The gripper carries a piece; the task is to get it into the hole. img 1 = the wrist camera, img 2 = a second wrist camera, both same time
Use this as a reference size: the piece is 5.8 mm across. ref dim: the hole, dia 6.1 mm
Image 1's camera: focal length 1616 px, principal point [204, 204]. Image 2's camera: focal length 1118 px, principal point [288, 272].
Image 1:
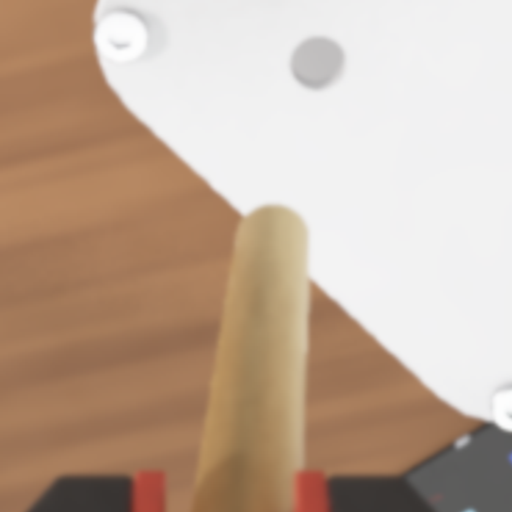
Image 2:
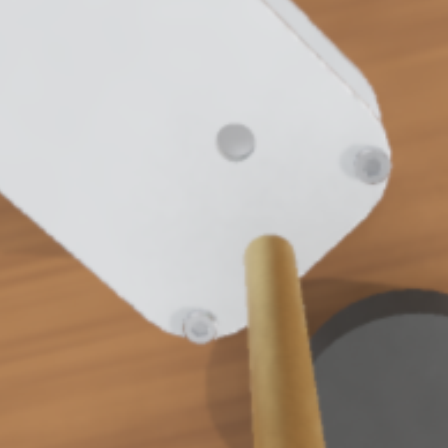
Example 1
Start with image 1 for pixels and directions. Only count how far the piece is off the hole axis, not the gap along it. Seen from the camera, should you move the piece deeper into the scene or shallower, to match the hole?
Deeper
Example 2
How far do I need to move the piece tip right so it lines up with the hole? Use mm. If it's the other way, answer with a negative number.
6
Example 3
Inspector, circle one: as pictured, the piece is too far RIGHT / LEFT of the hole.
Left
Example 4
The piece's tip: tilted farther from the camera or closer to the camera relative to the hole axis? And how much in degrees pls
farther, 4°
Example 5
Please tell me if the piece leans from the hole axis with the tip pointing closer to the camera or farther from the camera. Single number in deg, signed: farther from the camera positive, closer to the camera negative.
4
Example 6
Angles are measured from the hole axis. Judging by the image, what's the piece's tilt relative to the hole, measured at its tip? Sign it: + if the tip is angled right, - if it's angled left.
3°
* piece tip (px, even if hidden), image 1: [273, 235]
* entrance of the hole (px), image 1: [318, 63]
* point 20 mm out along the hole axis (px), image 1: [330, 128]
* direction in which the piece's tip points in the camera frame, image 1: [0.07, -0.32, 0.95]
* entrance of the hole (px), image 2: [235, 142]
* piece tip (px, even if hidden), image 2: [269, 255]
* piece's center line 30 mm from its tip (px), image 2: [284, 401]
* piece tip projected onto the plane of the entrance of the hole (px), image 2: [276, 143]
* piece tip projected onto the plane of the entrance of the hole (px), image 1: [259, 62]
